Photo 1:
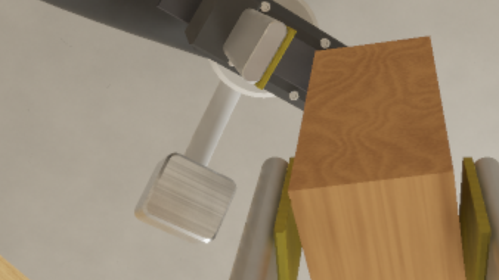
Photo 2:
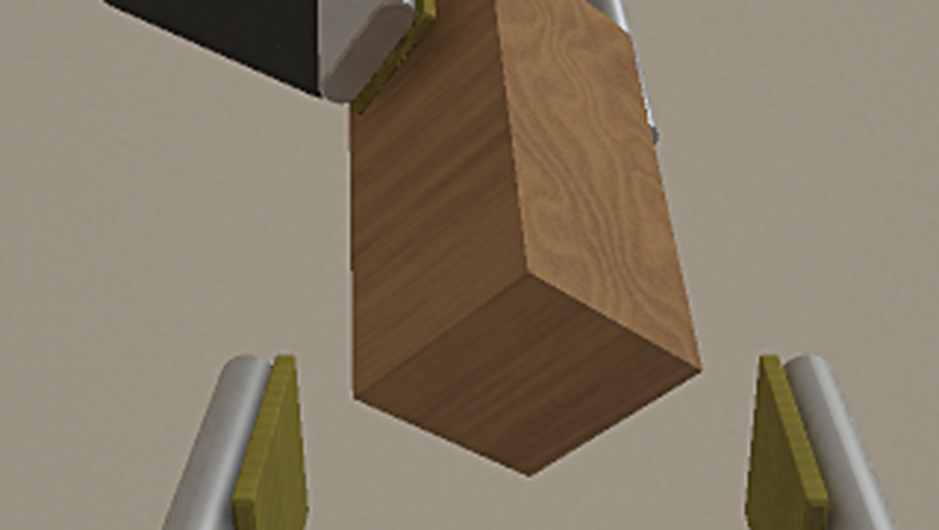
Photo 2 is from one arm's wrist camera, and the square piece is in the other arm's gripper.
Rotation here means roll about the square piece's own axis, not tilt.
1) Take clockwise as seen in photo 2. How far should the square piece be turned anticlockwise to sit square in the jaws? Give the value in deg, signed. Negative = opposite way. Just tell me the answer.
8
